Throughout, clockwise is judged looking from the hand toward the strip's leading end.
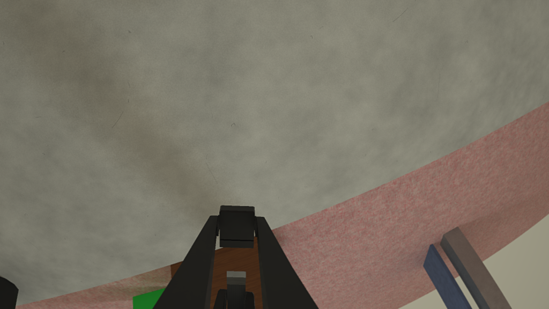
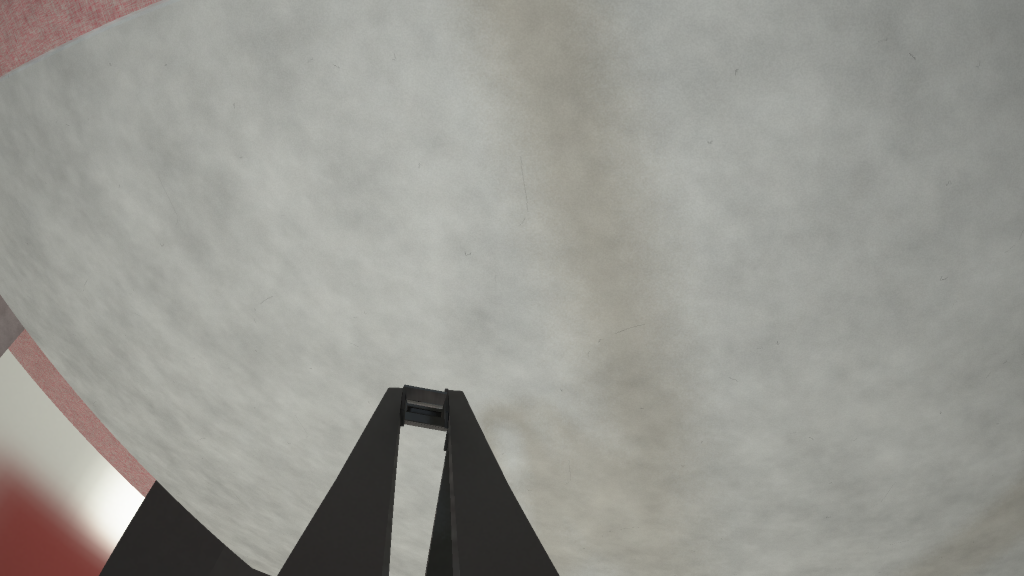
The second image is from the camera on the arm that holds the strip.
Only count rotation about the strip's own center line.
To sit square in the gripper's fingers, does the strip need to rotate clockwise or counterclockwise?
counterclockwise
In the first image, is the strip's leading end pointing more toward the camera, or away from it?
toward
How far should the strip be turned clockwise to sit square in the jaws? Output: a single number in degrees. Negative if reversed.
-8
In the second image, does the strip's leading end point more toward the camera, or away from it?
away
